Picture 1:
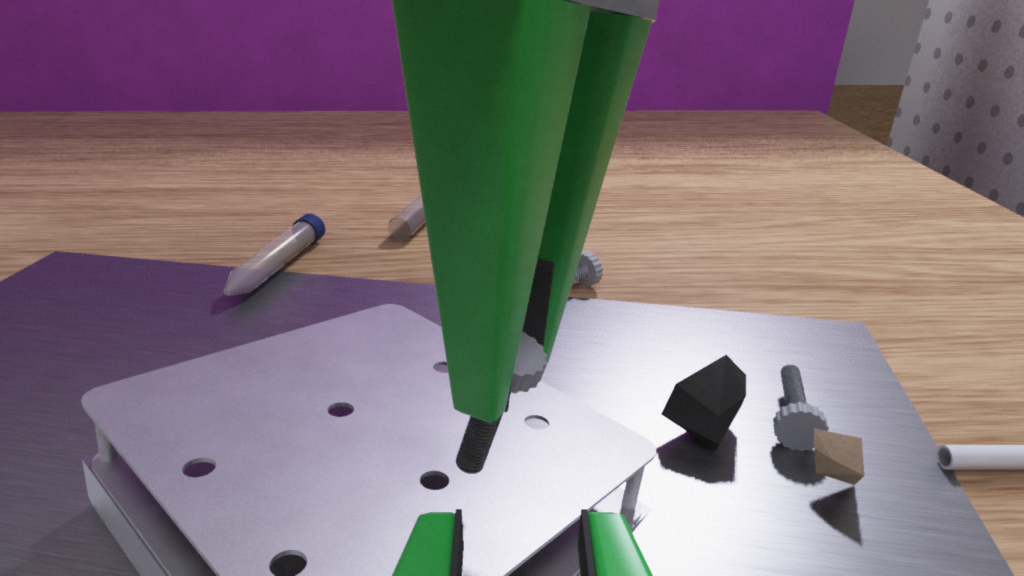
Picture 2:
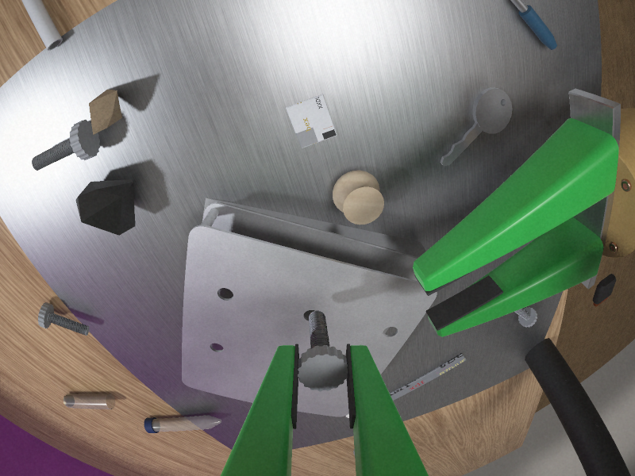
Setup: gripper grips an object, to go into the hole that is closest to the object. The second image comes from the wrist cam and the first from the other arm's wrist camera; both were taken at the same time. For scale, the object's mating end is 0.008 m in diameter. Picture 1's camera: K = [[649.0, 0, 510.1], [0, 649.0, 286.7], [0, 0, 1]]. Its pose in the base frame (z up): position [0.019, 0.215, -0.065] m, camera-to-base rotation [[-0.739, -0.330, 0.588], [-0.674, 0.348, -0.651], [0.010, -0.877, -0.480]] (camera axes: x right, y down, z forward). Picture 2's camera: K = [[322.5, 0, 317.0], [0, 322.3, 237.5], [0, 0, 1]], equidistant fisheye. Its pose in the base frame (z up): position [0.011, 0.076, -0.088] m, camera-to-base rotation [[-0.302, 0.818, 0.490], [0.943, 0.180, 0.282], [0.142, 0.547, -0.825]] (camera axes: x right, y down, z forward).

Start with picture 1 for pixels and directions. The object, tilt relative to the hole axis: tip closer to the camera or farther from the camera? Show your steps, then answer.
Tip at [469, 463]
10 mm back along its center line: [478, 437]
If it were straight, that would be at [472, 432]
The difference has a component of 3.3 px closer to the camera
At about 2.24 px/mm, that's 3.3 / 2.24 = 1.5 mm
Its back end leans asin(1.5 / 10) = 9° that way, so its tip points farther from the camera
Answer: farther
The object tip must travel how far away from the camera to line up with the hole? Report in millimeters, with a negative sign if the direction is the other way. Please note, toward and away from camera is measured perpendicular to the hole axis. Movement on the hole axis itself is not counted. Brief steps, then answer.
Picture 1: tip at [469, 463], hole at [434, 480]
Picture 2: tip at [317, 317], hole at [311, 315]
Let g be the gap along the axis, d the offset away from picture 1's camera, and s the offset to the right in picture 1
s ≈ 9.1 mm
In picture 1 it looks 4.8 mm out along the axis: 0.78 g + 0.63 d - 0.02 s = 4.8
In picture 2 it looks 2.5 mm across the axis (right is positive): -0.89 d - 0.46 s = 2.5
Solving: g = 12.5 mm, d = -7.5 mm
Answer: 7.5
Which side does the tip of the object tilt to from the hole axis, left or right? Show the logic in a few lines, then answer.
Tip at [469, 463]
10 mm back along its center line: [478, 437]
If it were straight, that would be at [472, 432]
The difference has a component of 6.3 px right
At about 3.79 px/mm, that's 6.3 / 3.79 = 1.7 mm
Its back end leans asin(1.7 / 10) = 10° that way, so its tip points left
Answer: left
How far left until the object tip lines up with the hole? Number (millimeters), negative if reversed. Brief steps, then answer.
Tip at [469, 463], hole at [434, 480]
Gap along the axis ≈ 12.6 mm
Pushed straight in, it lands at [465, 500]
Its miss has a component of 32.4 px right
Scale that way ≈ 3.54 px/mm
Offset = 32.4 / 3.54 = 9.2 mm
Answer: 9.2
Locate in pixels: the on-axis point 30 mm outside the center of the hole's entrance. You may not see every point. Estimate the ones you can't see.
[442, 390]
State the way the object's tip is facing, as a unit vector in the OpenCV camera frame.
[-0.28, 0.82, 0.49]
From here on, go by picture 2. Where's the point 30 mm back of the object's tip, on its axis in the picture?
[321, 357]
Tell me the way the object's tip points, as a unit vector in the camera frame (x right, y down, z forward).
[-0.06, -0.32, 0.95]
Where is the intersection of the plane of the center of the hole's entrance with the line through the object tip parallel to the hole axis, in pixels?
[317, 299]
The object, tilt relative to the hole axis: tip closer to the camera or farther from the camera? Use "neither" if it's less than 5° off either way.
farther
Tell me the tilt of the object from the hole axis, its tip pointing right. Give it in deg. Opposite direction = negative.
-3
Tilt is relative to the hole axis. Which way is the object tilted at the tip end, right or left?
Left
